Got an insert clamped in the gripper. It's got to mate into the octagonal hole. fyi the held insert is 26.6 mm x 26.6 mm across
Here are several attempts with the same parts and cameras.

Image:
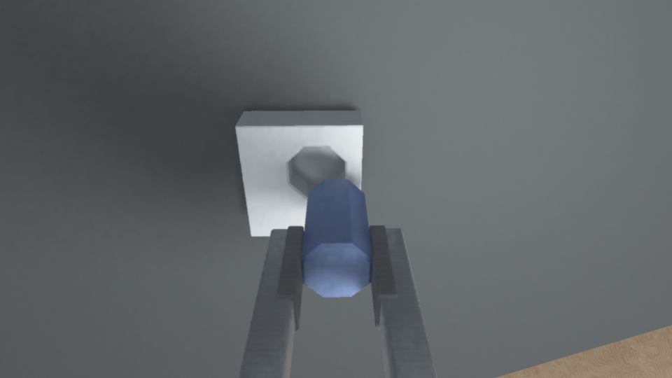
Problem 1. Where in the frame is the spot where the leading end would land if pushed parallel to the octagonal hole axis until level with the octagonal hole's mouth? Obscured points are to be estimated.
(336, 190)
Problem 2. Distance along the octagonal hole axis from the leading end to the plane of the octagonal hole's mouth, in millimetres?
11.3 mm

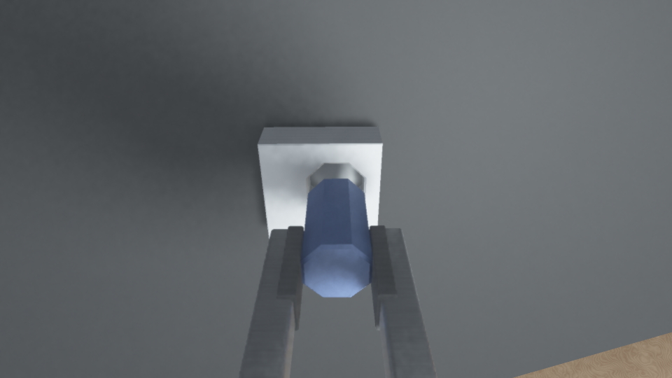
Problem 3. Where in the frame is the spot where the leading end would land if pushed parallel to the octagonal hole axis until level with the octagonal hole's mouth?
(336, 188)
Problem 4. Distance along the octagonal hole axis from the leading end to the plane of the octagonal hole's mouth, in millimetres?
11.4 mm

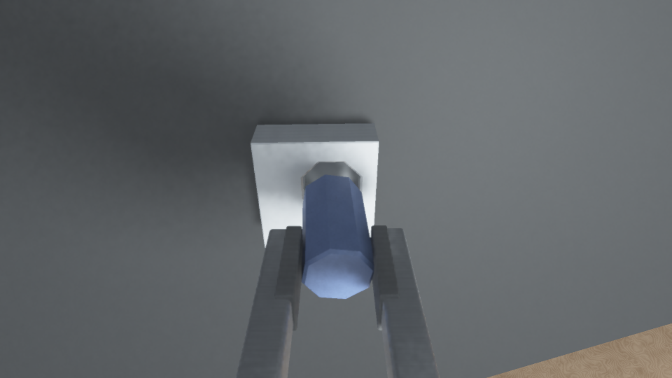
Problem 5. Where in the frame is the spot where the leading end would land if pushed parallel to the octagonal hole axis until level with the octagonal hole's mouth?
(331, 187)
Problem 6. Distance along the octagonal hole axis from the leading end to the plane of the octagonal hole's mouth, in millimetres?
8.3 mm

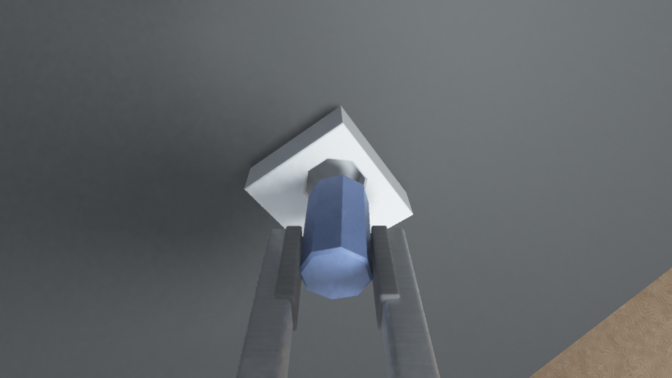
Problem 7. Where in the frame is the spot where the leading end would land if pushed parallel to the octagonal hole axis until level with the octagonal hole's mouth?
(338, 189)
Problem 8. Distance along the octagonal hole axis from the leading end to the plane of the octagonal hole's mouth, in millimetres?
7.4 mm

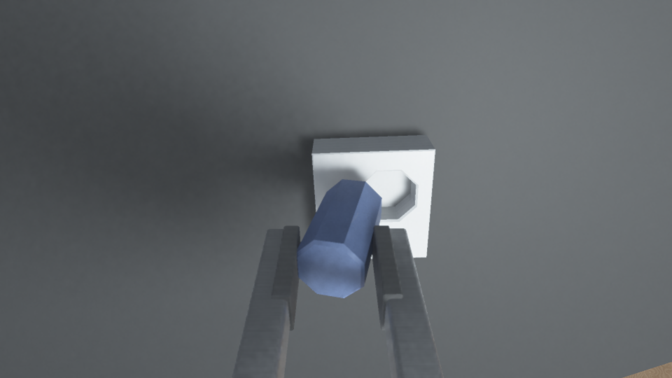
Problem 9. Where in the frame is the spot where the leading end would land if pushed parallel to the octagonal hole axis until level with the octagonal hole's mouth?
(353, 192)
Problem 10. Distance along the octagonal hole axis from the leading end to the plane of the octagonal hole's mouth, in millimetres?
10.9 mm

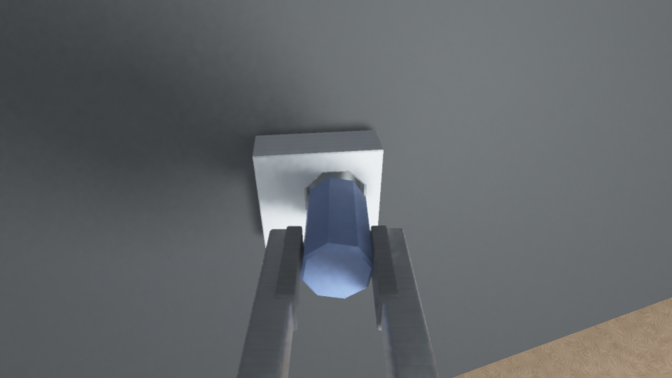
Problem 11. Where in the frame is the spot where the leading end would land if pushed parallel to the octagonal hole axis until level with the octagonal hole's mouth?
(335, 197)
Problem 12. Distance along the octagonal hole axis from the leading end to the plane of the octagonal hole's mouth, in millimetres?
3.4 mm
